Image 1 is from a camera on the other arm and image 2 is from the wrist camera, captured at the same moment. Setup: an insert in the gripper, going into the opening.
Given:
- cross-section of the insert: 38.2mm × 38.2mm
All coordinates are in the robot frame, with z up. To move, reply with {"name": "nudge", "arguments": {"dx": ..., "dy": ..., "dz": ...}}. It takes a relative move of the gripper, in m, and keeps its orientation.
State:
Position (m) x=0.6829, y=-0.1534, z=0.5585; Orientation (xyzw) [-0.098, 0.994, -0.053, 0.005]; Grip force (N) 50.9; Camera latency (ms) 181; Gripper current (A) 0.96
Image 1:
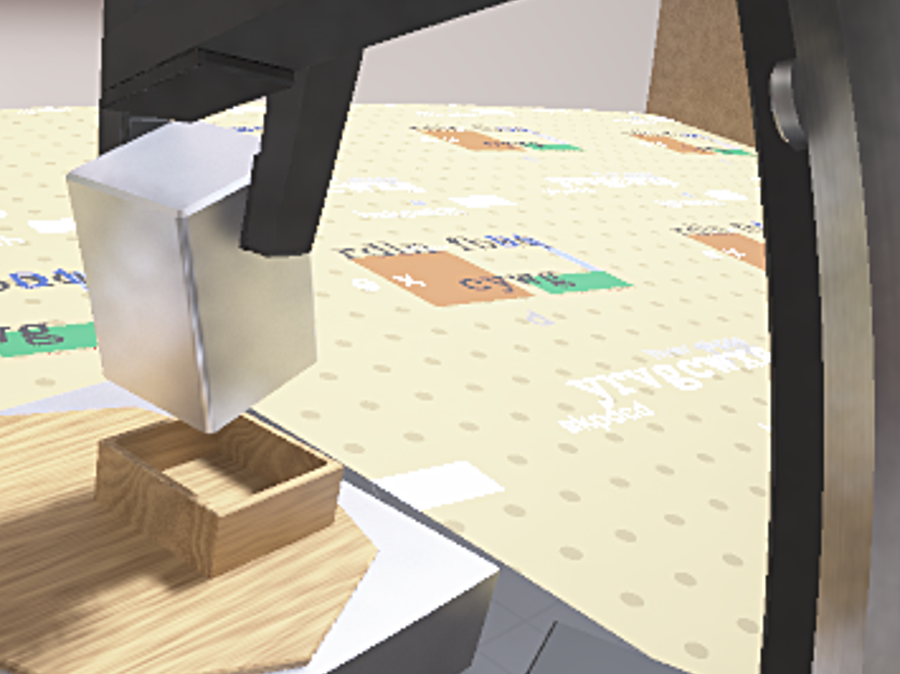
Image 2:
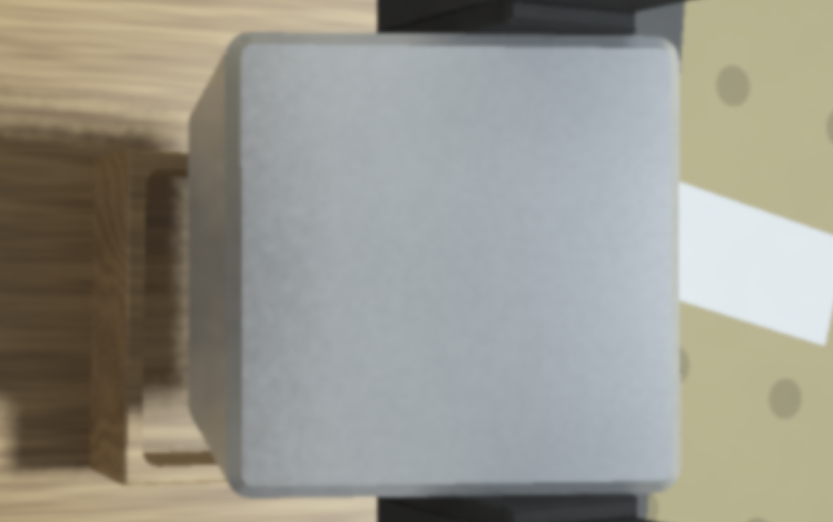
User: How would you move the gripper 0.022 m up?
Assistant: {"name": "nudge", "arguments": {"dx": 0.0000, "dy": 0.0000, "dz": 0.0220}}
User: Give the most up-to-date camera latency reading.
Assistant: 181 ms
